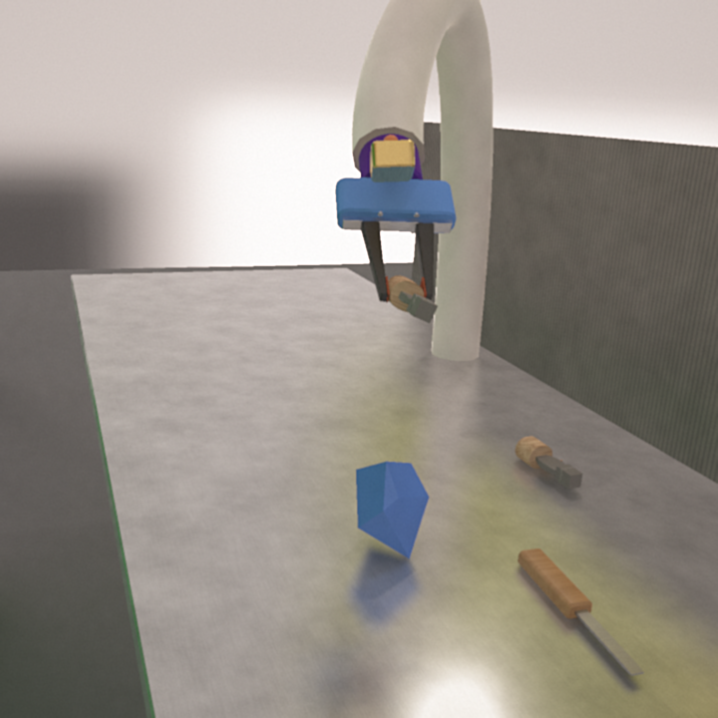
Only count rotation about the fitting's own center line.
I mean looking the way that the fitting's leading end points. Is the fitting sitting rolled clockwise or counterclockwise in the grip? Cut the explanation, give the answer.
Counterclockwise
